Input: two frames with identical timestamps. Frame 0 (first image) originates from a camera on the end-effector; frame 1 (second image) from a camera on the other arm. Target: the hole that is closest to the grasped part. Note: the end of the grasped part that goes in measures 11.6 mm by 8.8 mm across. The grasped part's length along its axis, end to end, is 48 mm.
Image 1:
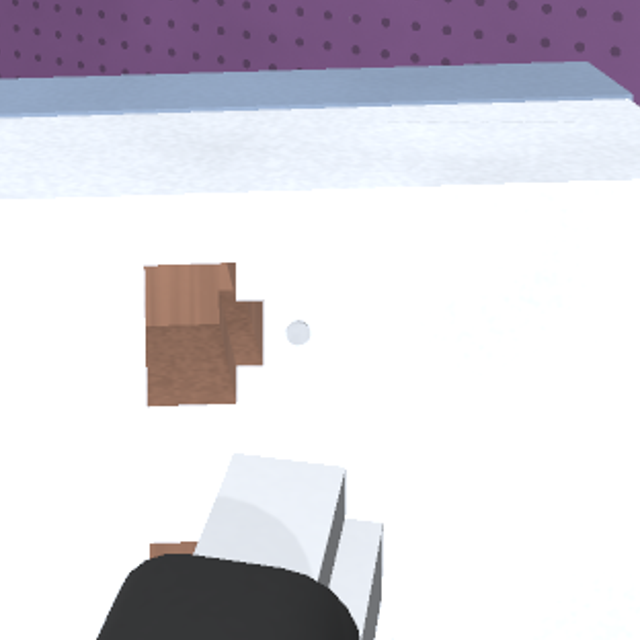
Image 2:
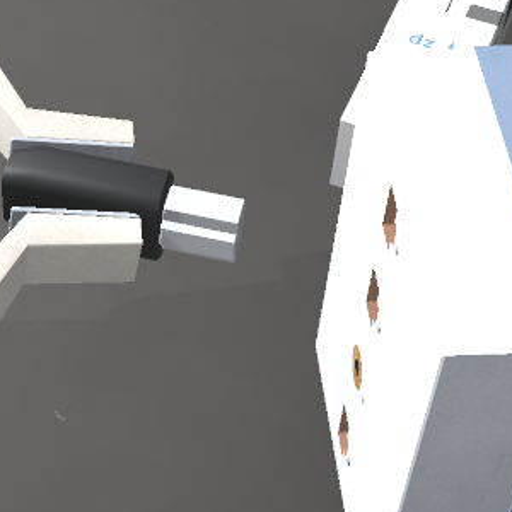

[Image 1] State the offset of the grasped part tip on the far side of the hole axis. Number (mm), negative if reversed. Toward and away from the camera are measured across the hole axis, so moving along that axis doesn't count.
0
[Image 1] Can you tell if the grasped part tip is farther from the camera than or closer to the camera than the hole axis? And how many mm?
0 mm
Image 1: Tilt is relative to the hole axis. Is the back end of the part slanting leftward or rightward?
It slants leftward.
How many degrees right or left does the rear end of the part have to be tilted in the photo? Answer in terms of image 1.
18° right.
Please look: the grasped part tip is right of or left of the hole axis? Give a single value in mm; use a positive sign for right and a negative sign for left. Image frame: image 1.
4
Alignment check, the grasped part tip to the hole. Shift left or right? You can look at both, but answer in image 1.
Left
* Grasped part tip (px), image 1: [289, 545]
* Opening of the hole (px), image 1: [190, 335]
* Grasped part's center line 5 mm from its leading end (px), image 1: [274, 596]
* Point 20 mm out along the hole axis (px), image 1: [213, 467]
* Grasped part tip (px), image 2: [240, 231]
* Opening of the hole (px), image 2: [389, 217]
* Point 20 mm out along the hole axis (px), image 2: [290, 220]
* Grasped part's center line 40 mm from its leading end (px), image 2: [45, 192]
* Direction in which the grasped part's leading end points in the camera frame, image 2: [0.97, 0.20, -0.16]
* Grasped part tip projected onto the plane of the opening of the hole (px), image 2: [393, 227]
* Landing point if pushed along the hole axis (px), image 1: [234, 322]
